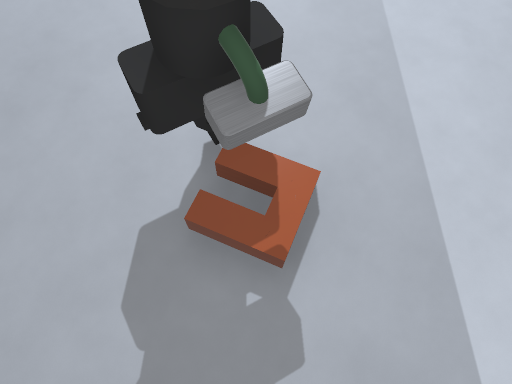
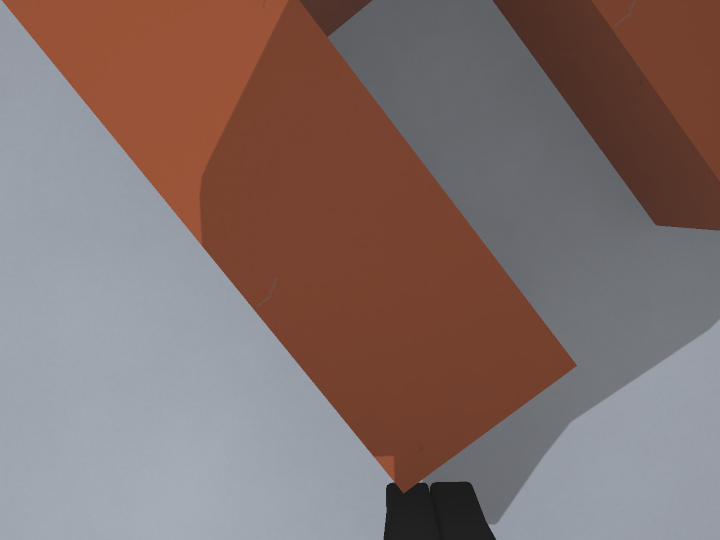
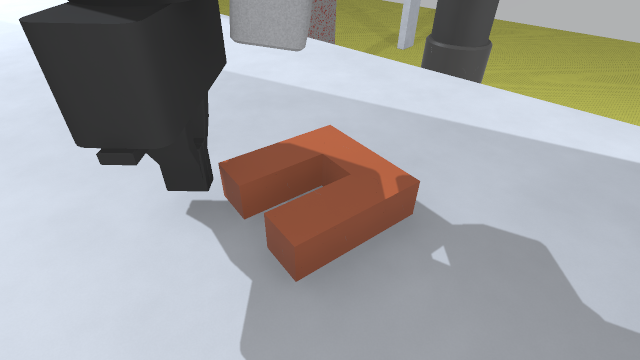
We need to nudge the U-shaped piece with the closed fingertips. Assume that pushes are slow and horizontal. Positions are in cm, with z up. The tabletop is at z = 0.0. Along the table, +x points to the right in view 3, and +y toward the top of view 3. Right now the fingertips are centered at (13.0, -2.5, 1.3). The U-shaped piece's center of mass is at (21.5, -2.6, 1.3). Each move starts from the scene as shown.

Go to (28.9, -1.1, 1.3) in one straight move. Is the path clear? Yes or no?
No

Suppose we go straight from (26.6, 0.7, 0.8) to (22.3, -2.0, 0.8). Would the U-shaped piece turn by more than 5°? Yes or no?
No

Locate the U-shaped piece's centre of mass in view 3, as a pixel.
(321, 186)

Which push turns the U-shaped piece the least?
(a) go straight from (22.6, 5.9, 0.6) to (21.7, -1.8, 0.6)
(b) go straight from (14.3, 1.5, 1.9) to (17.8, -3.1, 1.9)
(a)

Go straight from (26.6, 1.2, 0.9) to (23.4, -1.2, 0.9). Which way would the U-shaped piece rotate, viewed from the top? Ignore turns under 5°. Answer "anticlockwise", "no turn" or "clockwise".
no turn
